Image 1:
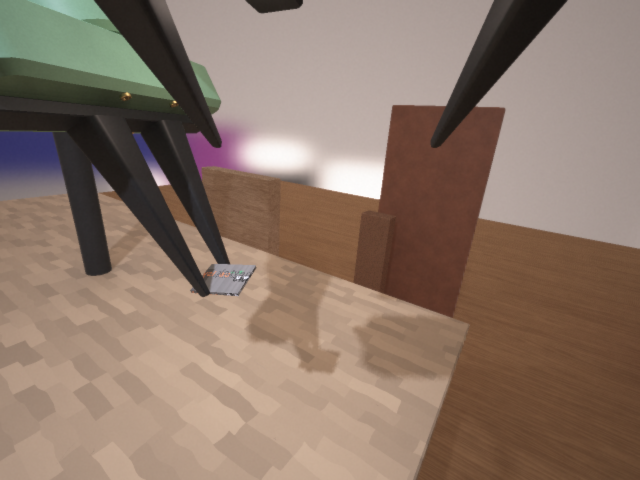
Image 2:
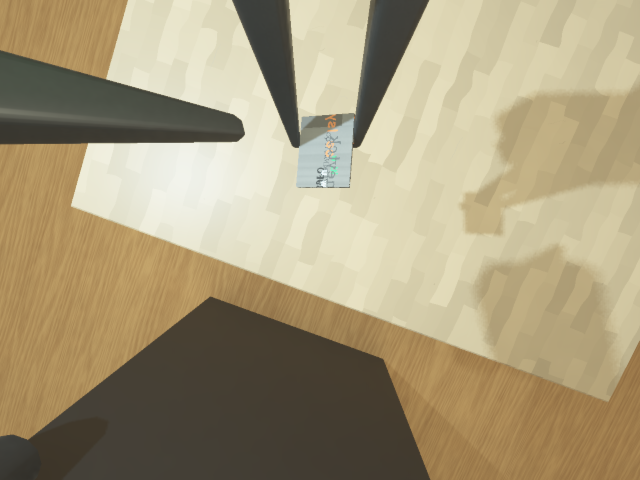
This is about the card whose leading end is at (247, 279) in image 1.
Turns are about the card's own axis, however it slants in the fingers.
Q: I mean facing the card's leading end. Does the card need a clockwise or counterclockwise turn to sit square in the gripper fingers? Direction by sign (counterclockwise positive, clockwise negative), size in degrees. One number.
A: -18
